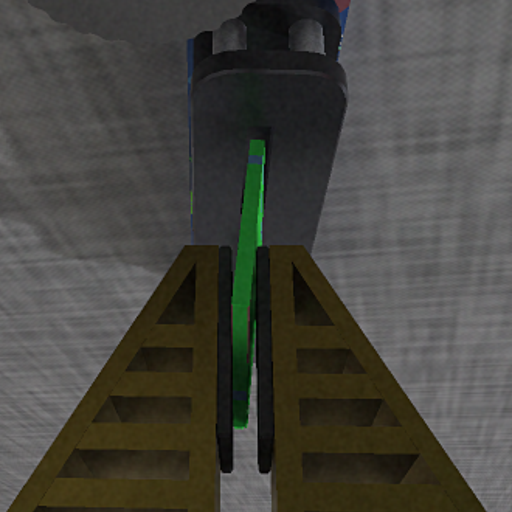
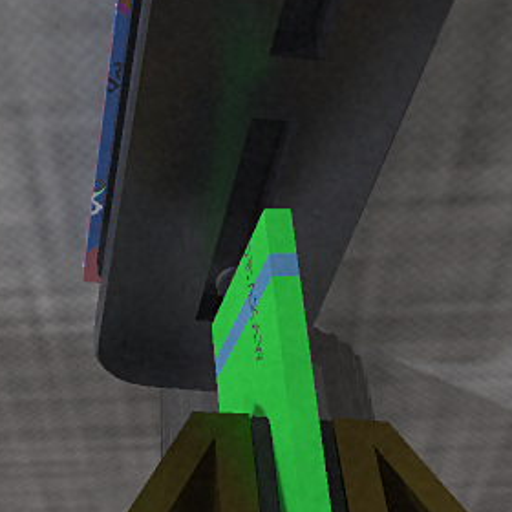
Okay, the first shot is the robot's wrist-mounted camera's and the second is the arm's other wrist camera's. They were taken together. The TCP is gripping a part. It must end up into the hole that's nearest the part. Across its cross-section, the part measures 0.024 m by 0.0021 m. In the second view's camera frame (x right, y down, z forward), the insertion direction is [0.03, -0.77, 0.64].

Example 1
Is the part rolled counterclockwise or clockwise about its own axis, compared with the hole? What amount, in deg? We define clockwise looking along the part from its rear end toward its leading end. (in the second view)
3° counterclockwise
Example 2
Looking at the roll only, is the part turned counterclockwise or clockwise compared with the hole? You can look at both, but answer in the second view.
Counterclockwise
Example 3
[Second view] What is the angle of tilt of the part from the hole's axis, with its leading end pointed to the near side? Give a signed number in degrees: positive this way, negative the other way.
19
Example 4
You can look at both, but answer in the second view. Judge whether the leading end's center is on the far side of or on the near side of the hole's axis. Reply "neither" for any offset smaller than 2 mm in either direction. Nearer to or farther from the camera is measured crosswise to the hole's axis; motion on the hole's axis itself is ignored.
neither
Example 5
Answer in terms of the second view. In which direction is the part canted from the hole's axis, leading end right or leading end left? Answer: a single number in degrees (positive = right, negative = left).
0
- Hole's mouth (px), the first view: (256, 174)
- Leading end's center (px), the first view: (256, 200)
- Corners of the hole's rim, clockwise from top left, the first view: (247, 126), (274, 126), (263, 214), (240, 213)
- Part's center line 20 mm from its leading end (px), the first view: (247, 297)
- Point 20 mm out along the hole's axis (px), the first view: (258, 290)
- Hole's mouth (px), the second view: (241, 232)
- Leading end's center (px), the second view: (245, 273)
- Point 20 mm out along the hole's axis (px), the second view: (260, 410)
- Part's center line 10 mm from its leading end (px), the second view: (257, 379)
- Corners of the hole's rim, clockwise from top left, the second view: (251, 117), (299, 122), (233, 323), (195, 320)
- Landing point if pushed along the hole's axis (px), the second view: (241, 233)
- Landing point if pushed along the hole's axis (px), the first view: (255, 173)
